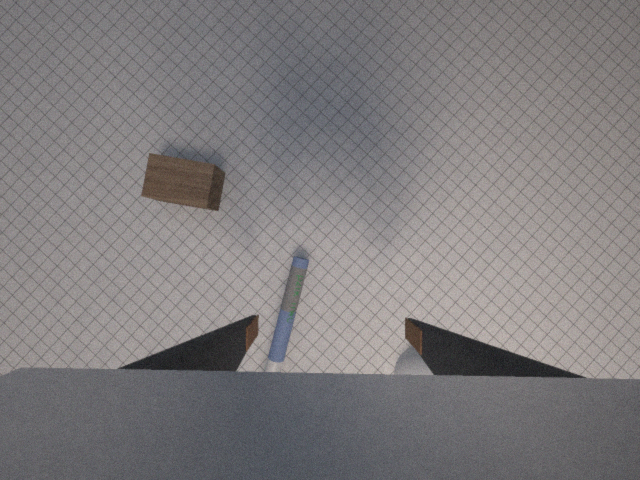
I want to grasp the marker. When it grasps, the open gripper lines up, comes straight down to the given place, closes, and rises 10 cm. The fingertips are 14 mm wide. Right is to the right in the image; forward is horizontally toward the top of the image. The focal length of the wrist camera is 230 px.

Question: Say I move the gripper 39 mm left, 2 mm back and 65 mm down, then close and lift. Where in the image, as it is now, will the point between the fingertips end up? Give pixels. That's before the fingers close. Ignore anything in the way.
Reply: (287, 303)

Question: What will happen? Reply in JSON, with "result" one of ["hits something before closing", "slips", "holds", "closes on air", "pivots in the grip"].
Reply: {"result": "slips"}

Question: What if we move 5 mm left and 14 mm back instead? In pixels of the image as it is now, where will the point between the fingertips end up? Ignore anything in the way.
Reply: (323, 347)

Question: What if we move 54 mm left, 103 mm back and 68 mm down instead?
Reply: (271, 409)

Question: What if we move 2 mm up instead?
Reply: (331, 327)

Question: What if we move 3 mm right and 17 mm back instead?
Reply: (335, 351)
